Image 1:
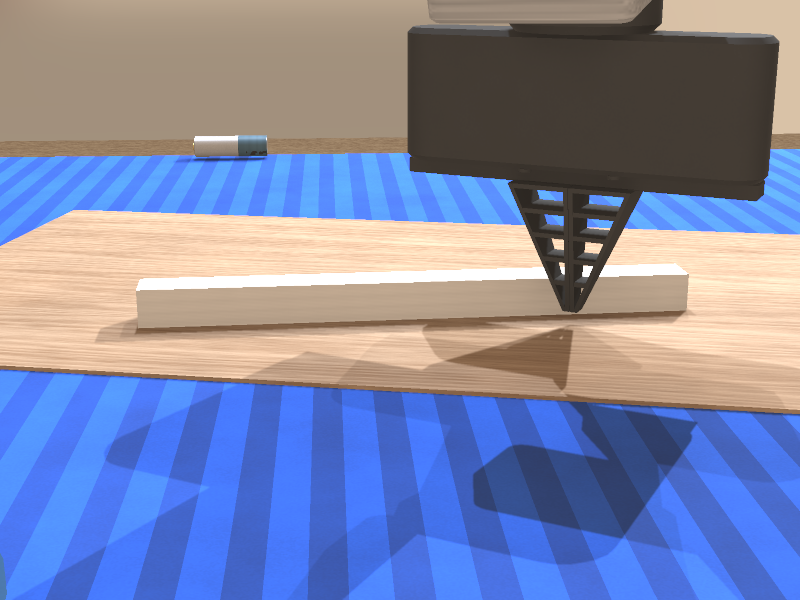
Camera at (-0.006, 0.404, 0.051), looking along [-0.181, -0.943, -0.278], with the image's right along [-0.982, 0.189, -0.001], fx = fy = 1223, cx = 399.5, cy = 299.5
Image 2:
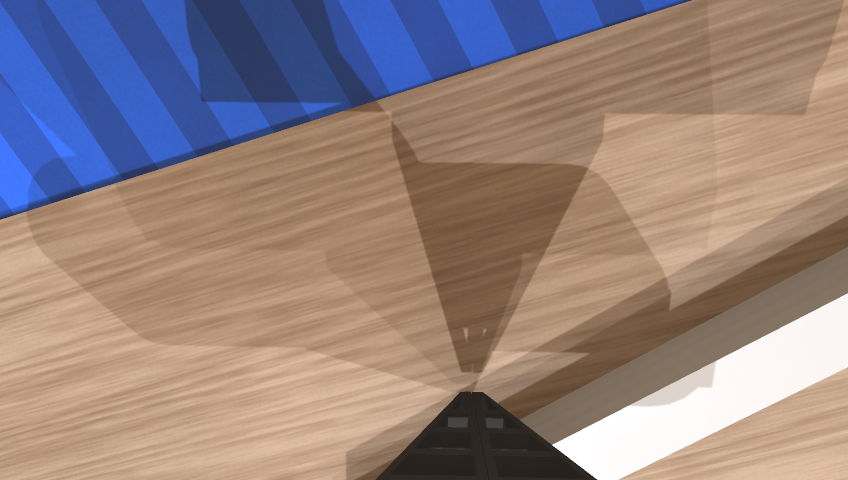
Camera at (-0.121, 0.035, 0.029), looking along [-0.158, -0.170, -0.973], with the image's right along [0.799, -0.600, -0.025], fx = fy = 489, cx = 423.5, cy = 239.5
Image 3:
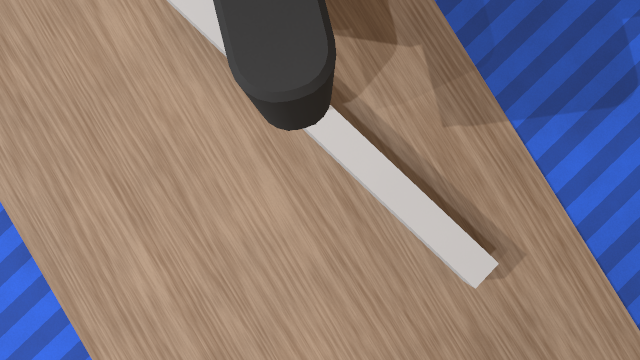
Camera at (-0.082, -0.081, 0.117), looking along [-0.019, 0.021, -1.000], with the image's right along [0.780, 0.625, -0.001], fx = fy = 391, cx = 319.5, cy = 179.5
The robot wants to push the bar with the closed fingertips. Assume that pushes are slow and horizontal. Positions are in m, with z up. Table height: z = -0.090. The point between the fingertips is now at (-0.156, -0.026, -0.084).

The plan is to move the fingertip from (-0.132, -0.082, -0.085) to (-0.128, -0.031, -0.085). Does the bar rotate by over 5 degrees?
Yes
